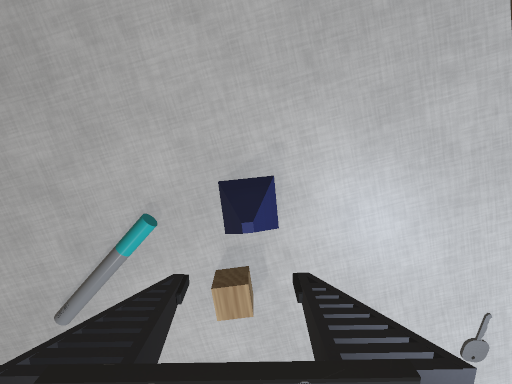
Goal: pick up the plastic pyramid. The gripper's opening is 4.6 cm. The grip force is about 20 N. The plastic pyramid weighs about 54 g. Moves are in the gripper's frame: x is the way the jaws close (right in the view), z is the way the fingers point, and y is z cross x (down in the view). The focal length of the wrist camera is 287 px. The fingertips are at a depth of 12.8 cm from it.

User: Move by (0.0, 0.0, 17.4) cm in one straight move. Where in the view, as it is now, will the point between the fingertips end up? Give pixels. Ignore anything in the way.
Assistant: (247, 188)

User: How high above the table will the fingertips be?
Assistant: -3.3 cm

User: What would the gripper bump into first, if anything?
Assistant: The plastic pyramid
